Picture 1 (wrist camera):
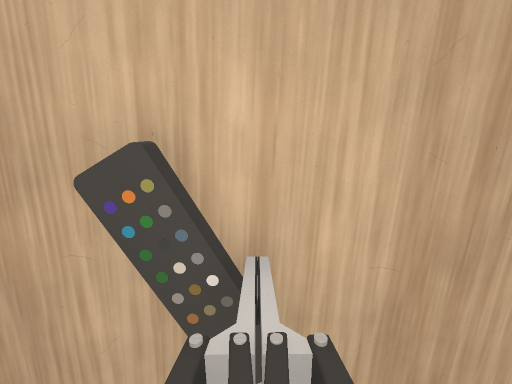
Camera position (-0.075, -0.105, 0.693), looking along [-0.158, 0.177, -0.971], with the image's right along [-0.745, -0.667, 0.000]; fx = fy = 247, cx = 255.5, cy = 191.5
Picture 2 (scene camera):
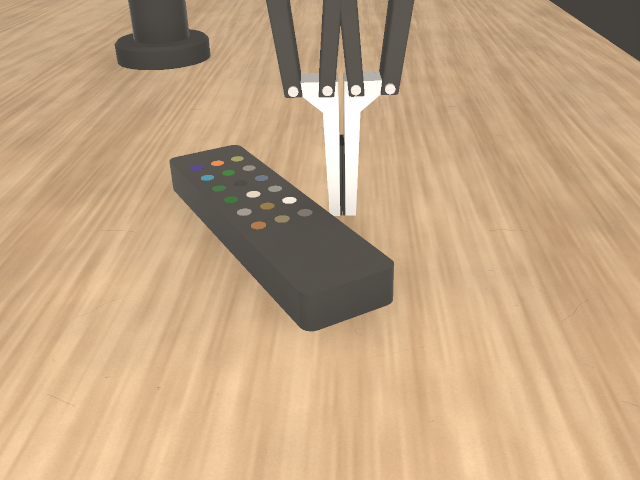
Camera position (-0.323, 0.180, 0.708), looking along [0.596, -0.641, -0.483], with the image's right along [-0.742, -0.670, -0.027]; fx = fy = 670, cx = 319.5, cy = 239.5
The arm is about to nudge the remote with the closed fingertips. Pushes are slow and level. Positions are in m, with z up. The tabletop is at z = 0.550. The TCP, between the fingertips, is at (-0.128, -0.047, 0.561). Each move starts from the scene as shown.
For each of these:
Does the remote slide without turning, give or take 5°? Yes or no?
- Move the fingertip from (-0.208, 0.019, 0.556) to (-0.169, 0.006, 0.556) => Yes
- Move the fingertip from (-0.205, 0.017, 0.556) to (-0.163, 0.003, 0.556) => Yes
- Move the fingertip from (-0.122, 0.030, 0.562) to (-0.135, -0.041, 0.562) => No
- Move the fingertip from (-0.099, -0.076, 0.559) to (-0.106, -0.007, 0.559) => Yes
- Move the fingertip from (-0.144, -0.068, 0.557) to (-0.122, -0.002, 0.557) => No
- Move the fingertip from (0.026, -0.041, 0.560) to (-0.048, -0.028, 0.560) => Yes
